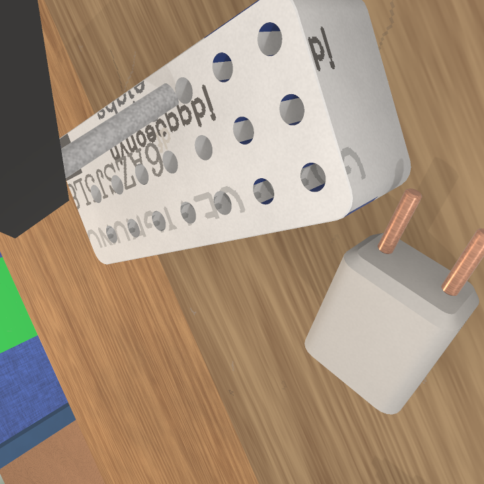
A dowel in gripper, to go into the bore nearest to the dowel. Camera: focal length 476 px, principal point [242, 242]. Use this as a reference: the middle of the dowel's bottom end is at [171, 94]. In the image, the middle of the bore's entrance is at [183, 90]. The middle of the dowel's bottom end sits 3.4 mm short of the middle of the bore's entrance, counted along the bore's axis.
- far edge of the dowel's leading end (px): [165, 93]
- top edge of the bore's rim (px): [181, 77]
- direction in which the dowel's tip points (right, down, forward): [0.74, -0.60, 0.30]
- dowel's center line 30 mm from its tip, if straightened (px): [72, 109]
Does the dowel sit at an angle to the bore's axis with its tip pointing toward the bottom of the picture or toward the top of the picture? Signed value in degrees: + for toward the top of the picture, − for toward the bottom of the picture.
21.3
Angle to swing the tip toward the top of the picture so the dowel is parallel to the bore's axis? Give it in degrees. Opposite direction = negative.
-21.3
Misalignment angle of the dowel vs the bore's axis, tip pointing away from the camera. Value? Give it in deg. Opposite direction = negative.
-17.5
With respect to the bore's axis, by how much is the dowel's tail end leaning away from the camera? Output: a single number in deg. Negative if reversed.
17.5
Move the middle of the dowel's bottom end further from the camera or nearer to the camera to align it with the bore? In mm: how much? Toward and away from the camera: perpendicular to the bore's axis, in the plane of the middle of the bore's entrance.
nearer, 2 mm
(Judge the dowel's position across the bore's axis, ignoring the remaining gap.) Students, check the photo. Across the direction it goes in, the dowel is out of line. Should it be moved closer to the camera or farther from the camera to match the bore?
Closer
